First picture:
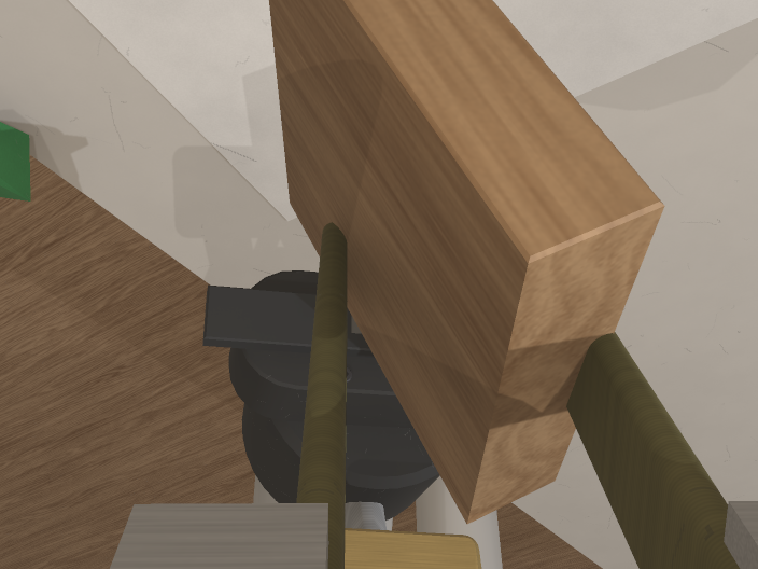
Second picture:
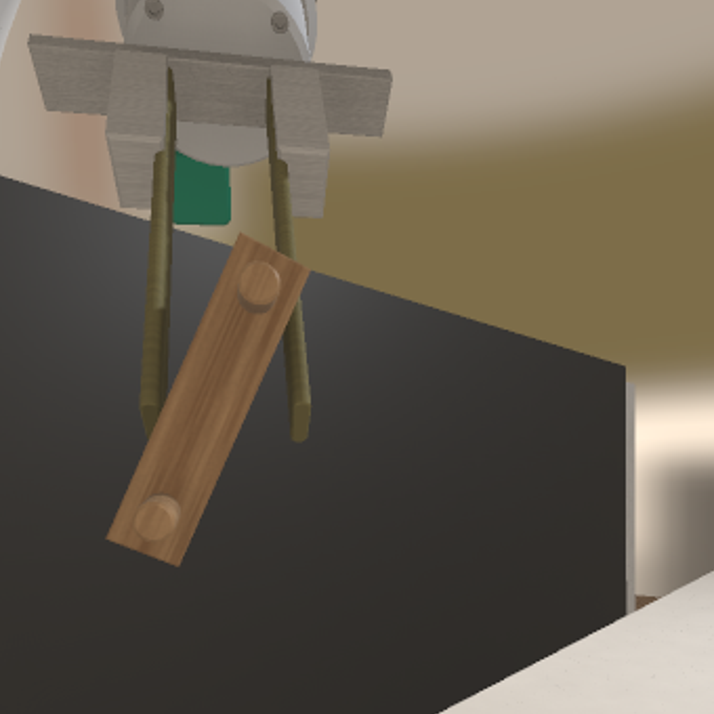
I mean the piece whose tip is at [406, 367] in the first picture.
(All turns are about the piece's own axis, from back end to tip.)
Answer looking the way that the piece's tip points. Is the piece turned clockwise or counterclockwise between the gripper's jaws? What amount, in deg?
counterclockwise, 25°
